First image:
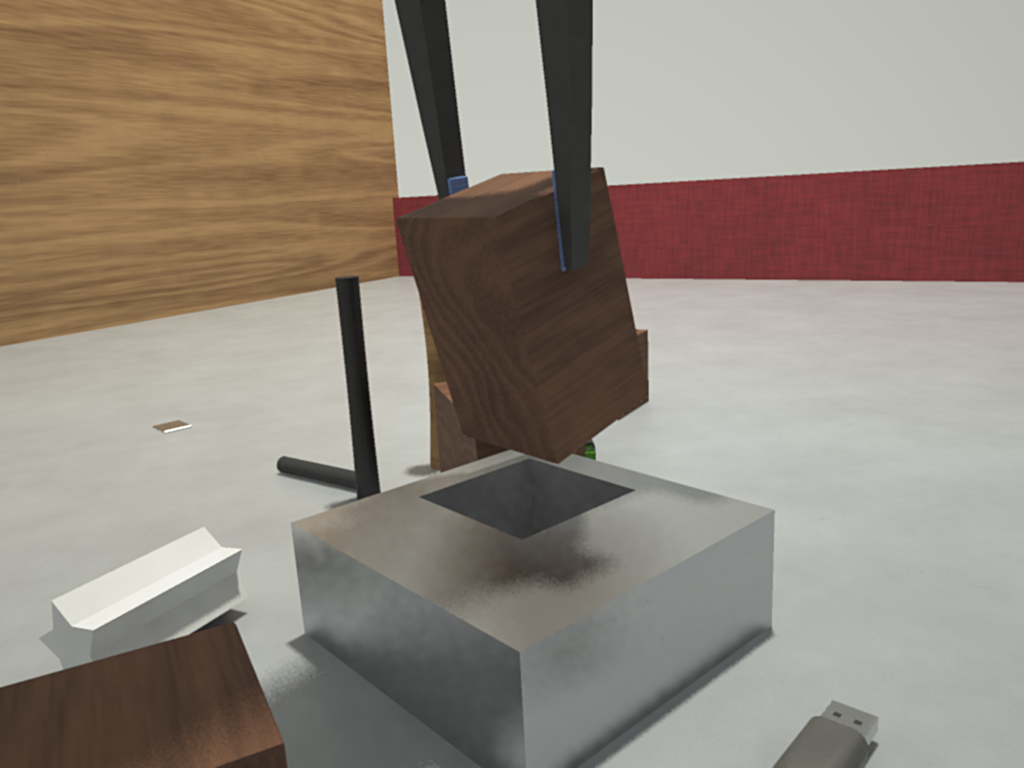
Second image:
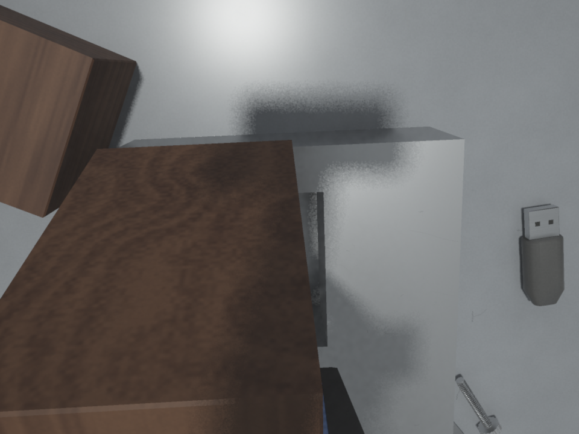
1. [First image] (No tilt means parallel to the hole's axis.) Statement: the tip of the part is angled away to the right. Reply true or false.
true

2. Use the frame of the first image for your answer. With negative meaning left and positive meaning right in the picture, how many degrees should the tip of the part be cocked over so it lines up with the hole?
-10.9°

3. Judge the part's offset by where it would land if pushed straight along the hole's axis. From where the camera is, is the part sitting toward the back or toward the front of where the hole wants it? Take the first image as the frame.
back

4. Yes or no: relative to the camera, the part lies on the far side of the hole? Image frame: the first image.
Yes

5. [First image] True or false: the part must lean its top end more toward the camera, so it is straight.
False

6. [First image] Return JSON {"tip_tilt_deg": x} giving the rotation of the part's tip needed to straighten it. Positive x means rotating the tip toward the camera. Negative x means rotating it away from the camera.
{"tip_tilt_deg": 11.2}

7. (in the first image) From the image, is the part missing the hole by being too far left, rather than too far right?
No

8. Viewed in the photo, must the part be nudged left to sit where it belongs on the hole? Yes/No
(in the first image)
Yes
